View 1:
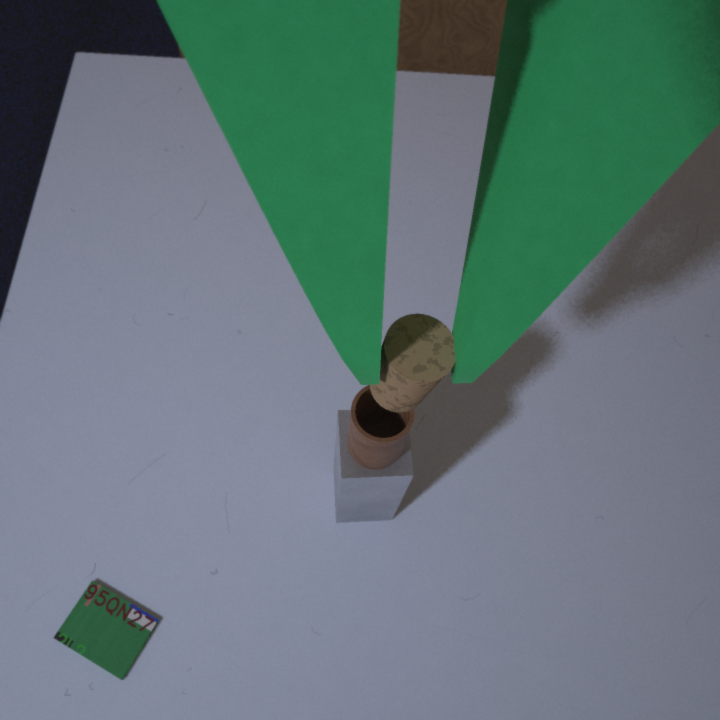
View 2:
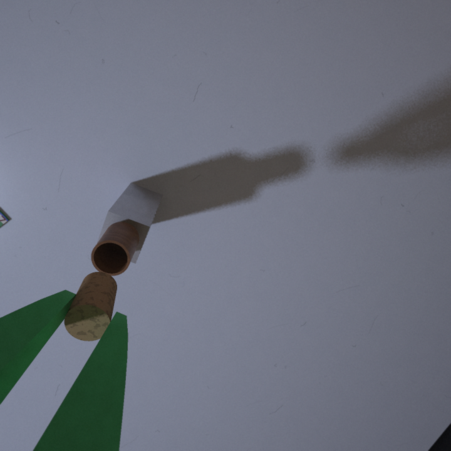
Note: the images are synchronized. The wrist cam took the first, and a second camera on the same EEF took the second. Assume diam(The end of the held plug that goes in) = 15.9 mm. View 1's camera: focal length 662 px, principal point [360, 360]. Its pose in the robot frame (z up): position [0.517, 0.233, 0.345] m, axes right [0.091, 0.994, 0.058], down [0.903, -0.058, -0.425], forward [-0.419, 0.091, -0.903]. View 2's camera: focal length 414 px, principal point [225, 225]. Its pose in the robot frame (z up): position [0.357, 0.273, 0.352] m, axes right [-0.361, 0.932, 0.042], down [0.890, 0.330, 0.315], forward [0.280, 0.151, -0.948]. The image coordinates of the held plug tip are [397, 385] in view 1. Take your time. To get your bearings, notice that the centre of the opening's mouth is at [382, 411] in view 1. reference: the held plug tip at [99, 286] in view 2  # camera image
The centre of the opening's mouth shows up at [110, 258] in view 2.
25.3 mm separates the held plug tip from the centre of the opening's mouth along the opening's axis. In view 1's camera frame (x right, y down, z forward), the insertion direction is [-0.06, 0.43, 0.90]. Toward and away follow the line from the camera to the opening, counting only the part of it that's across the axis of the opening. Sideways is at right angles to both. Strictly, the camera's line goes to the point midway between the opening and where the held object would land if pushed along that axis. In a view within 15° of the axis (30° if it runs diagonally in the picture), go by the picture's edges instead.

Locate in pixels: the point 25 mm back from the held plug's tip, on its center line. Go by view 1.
[419, 348]
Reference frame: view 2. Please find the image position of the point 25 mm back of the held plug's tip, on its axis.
[87, 321]
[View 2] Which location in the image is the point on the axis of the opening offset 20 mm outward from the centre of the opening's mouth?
[100, 275]
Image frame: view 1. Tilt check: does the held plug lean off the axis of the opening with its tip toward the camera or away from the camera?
away
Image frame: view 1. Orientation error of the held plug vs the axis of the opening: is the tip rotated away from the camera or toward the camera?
away
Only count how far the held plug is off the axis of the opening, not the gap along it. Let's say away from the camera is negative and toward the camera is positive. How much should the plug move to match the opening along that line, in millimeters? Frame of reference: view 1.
-1.6 mm
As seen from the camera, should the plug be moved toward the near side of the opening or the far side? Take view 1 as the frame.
far
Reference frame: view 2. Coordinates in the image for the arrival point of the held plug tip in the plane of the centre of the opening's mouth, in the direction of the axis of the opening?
[112, 263]
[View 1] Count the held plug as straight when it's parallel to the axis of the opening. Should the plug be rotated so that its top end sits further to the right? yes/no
no
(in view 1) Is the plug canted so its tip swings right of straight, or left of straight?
Left
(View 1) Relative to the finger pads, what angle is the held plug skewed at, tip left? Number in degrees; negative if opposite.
9
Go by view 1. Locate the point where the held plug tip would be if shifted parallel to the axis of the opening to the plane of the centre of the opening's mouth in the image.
[388, 418]
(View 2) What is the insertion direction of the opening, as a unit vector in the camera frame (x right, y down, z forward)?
[-0.04, -0.32, 0.95]
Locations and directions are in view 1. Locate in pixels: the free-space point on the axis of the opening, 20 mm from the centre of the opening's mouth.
[389, 385]
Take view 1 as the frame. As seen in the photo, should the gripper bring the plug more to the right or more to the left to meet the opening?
It should bring it more to the left.
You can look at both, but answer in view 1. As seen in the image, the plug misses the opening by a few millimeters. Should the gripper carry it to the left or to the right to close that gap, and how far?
To the left, 2.2 mm
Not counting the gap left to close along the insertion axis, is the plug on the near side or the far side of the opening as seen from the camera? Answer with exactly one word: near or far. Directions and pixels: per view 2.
far
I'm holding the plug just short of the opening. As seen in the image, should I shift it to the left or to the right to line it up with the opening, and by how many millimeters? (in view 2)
To the left, 1.8 mm
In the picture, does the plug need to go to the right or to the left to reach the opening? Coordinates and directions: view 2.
It needs to go to the left.
